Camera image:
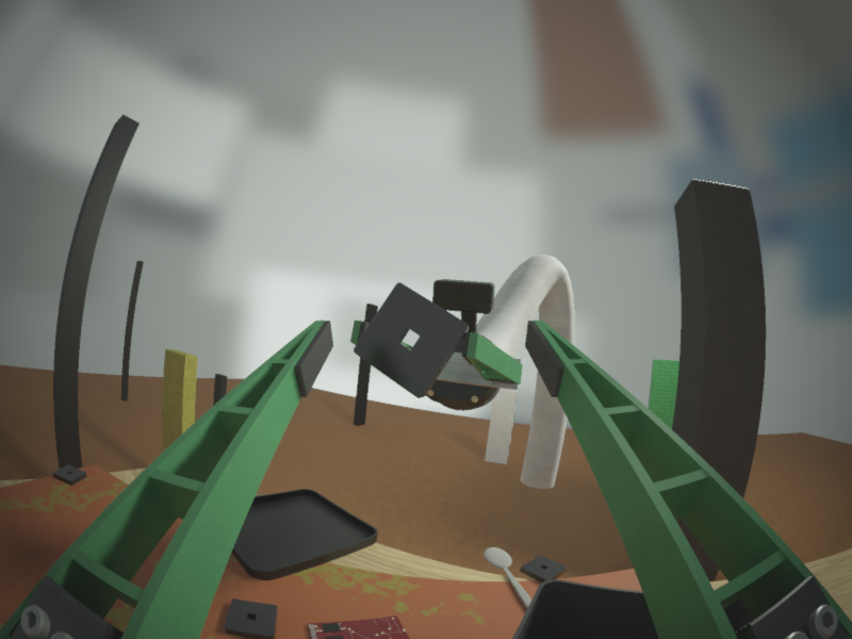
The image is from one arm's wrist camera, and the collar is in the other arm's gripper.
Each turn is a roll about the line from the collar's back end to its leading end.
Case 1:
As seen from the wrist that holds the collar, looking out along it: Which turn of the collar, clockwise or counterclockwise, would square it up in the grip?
clockwise

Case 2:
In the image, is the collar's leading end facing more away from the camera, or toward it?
toward

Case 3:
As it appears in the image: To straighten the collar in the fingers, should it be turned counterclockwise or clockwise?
counterclockwise

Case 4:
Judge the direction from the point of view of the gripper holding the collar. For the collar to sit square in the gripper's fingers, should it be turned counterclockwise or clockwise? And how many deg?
clockwise, 26°
